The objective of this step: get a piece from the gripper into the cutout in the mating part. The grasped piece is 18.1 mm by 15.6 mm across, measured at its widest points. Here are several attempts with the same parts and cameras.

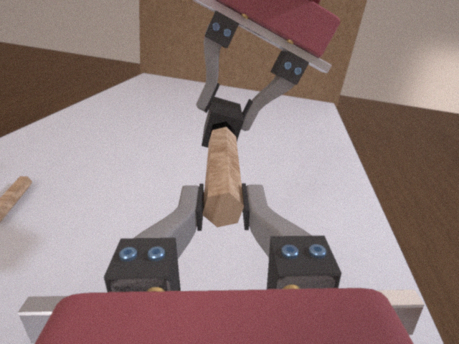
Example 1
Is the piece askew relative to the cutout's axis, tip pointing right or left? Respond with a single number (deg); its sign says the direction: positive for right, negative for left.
0

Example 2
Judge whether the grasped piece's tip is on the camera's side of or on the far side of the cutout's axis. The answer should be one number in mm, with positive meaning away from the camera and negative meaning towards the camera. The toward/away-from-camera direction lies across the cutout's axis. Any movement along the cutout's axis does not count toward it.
-0.2

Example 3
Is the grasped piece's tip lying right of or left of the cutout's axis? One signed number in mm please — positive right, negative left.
0.0

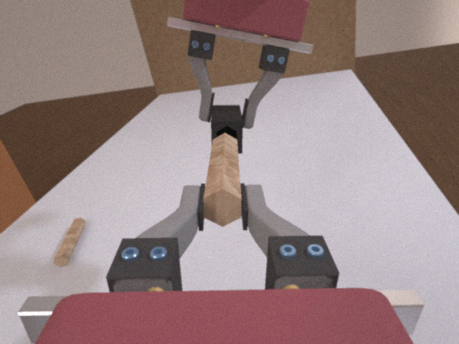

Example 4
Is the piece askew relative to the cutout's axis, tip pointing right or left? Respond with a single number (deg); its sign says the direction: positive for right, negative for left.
+1

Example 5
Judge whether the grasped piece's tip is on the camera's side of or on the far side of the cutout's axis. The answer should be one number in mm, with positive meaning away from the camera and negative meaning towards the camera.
-4.0

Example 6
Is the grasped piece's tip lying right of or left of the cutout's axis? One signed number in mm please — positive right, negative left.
-1.6

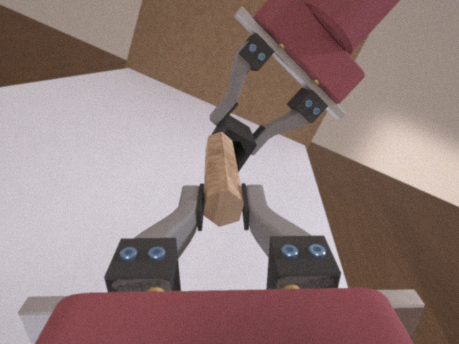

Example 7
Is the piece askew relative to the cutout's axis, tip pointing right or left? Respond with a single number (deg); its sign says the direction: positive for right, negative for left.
0

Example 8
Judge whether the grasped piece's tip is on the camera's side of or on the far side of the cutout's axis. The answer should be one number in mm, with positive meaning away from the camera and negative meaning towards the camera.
-7.3

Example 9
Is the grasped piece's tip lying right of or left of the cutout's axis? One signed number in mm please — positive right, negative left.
-8.2

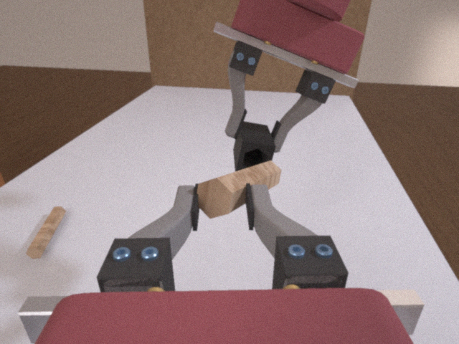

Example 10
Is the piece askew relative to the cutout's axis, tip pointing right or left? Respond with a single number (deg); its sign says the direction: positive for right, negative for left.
+19

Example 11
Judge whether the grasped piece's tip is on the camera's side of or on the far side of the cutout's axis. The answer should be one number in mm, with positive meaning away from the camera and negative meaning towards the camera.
+5.0

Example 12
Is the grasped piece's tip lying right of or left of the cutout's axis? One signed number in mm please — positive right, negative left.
+6.4

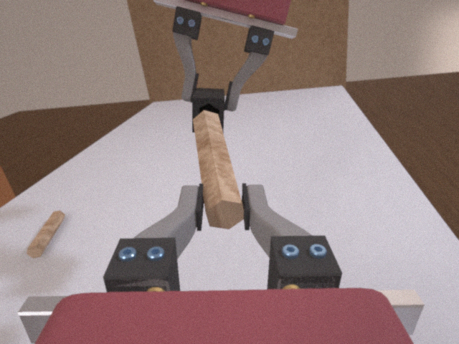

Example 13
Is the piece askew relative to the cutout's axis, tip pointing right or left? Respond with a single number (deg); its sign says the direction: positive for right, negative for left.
-7

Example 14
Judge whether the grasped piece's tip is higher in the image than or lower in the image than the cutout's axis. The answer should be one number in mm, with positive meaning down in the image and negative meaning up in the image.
-3.3

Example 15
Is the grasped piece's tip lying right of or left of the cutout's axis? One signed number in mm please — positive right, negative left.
+0.4

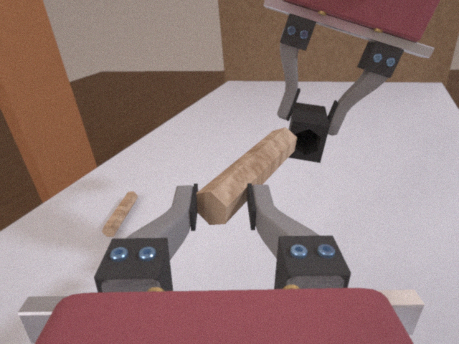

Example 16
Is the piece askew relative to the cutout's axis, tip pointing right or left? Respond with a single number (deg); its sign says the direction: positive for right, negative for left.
+19

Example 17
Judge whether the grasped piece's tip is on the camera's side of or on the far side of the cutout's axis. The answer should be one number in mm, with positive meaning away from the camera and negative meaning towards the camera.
-4.3

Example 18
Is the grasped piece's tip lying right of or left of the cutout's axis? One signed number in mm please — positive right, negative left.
-14.1

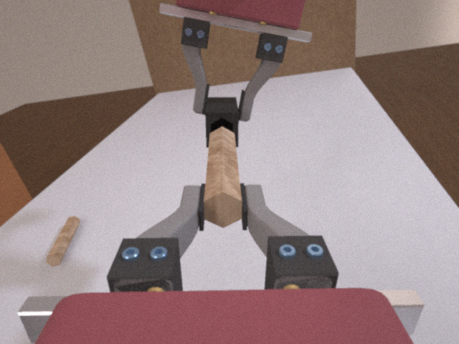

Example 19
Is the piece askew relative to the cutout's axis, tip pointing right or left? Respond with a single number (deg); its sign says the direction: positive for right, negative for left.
0

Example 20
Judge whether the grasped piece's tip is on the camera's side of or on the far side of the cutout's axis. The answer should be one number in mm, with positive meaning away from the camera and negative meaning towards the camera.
0.0

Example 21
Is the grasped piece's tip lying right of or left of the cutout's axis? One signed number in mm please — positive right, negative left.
0.0

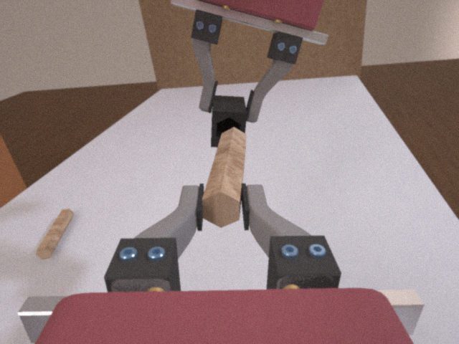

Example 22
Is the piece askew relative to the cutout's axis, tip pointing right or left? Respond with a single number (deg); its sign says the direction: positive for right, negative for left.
+5

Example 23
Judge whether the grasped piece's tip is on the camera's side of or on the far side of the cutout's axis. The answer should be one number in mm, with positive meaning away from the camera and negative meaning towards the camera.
+3.6

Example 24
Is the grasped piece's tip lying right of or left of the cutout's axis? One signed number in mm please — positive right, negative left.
+3.4
